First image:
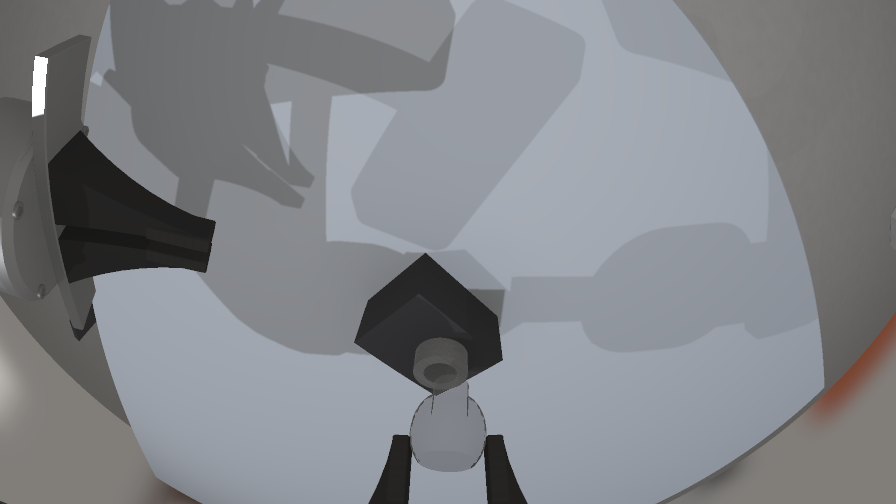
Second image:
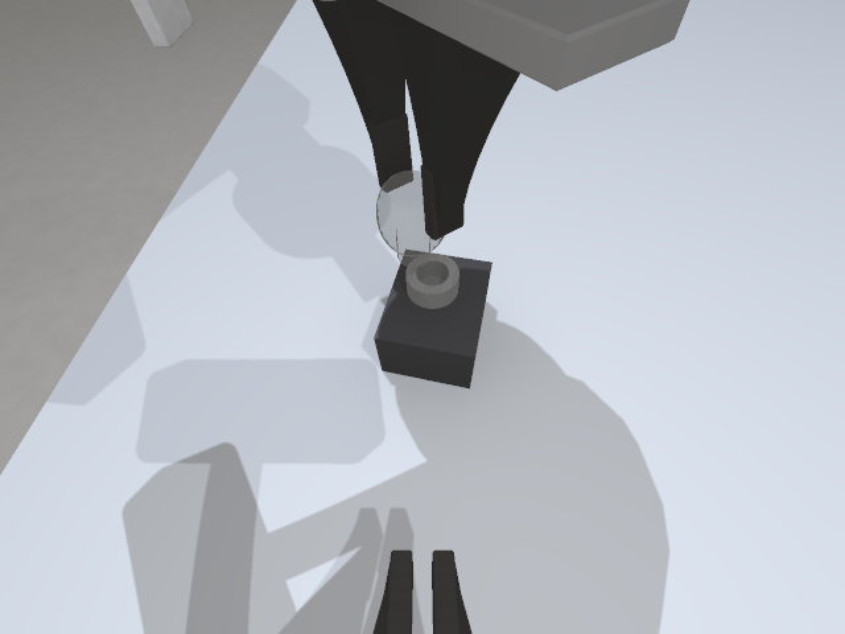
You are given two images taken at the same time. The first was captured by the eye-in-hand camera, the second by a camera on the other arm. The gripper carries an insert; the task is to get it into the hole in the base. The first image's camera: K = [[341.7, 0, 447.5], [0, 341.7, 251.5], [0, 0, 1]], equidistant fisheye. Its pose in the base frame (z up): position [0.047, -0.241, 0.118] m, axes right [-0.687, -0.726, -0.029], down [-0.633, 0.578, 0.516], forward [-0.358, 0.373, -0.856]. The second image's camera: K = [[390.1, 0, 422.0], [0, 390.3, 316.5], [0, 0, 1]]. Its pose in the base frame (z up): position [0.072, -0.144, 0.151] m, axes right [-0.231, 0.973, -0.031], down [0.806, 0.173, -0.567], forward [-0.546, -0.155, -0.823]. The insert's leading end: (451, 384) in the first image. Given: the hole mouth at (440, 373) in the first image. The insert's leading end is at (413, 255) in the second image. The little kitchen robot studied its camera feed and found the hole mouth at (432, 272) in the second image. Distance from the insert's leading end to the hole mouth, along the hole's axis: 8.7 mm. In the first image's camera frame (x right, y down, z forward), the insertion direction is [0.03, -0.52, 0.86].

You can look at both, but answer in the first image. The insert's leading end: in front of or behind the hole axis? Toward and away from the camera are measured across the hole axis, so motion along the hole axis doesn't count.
in front
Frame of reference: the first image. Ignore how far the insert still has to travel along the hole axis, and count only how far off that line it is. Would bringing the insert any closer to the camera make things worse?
Yes
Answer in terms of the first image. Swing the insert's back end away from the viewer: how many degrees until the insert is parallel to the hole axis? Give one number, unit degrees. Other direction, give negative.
-1
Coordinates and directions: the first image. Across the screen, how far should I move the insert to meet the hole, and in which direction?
4.2 mm to the left
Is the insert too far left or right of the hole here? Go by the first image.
right
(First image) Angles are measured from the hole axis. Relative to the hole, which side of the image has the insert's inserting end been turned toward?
Right
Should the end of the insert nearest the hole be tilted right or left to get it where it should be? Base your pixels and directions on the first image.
left
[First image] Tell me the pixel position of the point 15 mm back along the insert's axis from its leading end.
(449, 420)
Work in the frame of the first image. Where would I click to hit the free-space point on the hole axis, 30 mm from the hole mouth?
(436, 443)
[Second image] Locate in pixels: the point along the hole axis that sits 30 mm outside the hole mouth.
(431, 211)
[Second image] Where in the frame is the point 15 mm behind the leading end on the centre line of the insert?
(413, 225)
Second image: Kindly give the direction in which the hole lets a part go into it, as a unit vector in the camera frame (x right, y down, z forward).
[0.03, 0.57, 0.82]
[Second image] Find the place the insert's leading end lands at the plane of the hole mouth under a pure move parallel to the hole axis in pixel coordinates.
(414, 271)
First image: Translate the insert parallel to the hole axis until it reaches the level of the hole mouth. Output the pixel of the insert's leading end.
(452, 365)
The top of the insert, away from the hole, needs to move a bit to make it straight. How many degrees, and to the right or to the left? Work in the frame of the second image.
2° to the left
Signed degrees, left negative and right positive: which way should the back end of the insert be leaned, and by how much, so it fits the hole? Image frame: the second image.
-2°
